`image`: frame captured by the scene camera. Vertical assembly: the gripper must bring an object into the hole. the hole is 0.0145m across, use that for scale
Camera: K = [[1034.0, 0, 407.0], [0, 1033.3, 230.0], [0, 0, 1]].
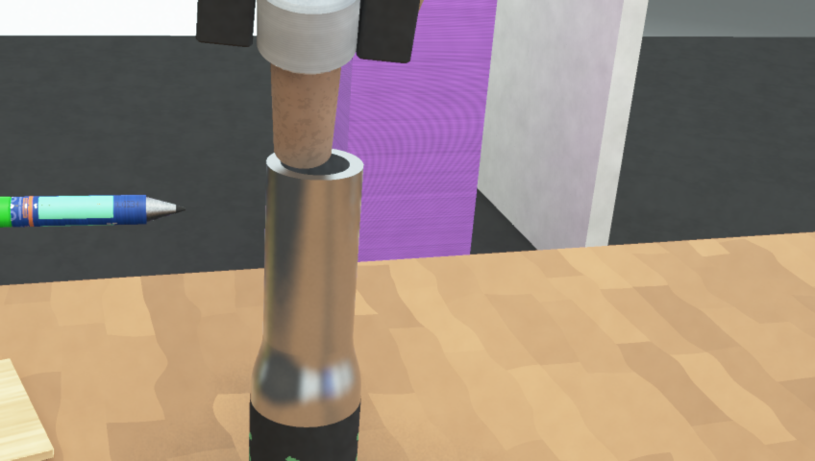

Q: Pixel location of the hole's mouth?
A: (315, 162)

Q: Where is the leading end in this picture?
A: (302, 149)

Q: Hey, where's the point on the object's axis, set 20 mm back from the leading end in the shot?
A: (305, 71)

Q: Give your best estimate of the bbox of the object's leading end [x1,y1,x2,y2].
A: [274, 130, 331, 168]

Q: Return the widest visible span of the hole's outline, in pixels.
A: 69 px

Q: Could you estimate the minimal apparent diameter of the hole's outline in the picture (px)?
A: 24 px

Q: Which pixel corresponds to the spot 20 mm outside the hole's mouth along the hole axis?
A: (319, 69)

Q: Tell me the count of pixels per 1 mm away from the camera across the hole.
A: 1.6

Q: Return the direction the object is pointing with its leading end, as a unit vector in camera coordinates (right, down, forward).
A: [-0.10, 0.70, 0.71]

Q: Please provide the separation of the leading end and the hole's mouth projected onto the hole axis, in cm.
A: 0.24 cm

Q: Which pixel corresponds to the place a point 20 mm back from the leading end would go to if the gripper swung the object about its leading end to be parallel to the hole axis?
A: (306, 55)

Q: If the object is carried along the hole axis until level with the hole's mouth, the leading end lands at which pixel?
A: (302, 160)

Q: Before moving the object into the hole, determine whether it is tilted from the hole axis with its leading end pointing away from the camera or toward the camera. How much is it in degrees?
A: away, 22°

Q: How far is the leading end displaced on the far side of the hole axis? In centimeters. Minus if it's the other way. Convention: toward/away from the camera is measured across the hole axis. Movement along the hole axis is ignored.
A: +0.14

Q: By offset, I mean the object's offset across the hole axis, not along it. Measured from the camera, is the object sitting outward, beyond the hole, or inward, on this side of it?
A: Outward
